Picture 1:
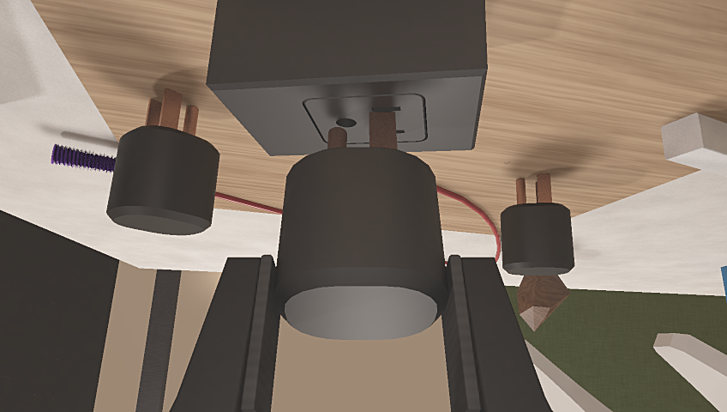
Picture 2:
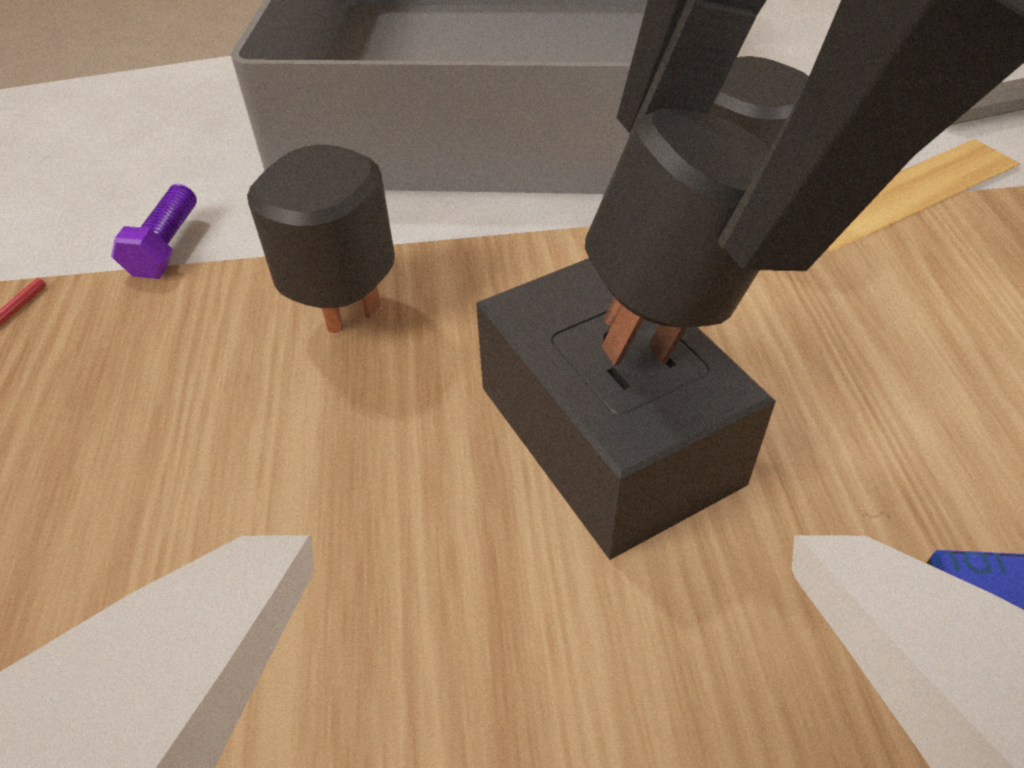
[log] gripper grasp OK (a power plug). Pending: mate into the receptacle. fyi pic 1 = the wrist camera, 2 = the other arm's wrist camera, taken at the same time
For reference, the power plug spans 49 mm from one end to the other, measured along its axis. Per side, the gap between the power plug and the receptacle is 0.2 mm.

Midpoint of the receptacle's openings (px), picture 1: [369, 121]
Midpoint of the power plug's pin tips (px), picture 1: [360, 132]
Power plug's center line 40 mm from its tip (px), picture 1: [360, 273]
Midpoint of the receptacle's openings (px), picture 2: [628, 353]
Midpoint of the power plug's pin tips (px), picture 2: [623, 340]
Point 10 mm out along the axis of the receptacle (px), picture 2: [632, 322]
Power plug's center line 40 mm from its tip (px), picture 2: [702, 191]
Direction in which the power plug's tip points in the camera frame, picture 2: [-0.30, 0.70, 0.65]
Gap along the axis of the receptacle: 2.6 mm
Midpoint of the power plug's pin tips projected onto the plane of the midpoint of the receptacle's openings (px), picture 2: [622, 348]
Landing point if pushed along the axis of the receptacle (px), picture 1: [361, 122]
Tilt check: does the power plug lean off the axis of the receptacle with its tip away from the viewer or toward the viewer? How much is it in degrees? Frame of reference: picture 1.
Away, 19.2°
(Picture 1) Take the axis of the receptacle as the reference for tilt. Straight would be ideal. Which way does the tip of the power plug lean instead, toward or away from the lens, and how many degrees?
Away from the lens, 19.2°
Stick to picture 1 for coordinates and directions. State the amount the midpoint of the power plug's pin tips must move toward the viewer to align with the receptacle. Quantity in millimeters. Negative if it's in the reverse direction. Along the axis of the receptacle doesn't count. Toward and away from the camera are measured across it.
+0.5
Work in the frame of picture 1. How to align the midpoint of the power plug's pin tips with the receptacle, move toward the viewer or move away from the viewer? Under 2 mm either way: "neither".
neither
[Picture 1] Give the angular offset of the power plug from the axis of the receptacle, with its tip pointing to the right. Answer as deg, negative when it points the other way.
-1.8
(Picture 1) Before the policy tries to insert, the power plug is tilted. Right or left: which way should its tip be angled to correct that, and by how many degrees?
Right, 1.8 degrees
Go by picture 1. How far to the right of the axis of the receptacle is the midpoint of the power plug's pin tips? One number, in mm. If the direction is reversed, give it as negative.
-2.0
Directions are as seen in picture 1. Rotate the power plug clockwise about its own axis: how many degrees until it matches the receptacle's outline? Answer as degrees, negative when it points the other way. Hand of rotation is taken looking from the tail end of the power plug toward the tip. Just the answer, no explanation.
-8.9
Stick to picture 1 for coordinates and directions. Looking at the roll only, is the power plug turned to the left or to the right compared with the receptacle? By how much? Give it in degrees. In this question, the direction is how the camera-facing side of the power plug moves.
Right, 8.9°
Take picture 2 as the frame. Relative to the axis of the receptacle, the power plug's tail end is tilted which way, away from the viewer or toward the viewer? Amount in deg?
Away, 8.3°
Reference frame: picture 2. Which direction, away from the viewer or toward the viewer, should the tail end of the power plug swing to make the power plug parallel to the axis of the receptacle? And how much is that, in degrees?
Toward, 8.3°
